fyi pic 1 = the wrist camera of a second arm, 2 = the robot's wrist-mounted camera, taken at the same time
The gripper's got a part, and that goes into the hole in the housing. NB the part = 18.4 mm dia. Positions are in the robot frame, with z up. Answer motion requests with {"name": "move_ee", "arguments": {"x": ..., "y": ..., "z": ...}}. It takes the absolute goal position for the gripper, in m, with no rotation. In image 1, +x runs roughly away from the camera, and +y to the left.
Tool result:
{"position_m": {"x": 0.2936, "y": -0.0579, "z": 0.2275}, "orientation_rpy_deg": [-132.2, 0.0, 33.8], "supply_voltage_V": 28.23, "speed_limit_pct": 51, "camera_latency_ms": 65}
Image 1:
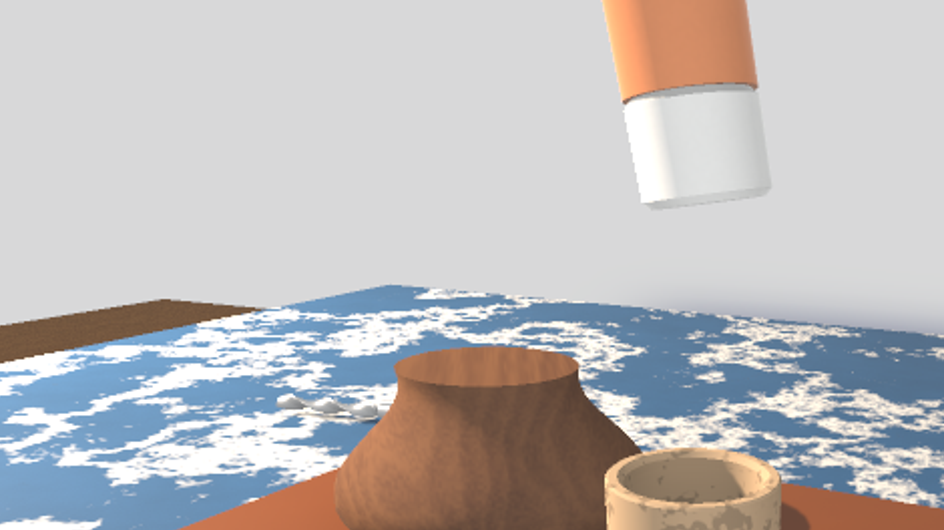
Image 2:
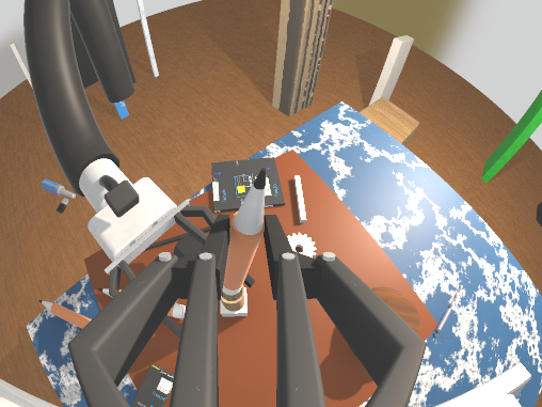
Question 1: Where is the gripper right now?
{"x": 0.2936, "y": -0.0579, "z": 0.2275}

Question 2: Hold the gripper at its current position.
{"name": "move_ee", "arguments": {"x": 0.2936, "y": -0.0579, "z": 0.2275}}

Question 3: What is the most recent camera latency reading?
65 ms
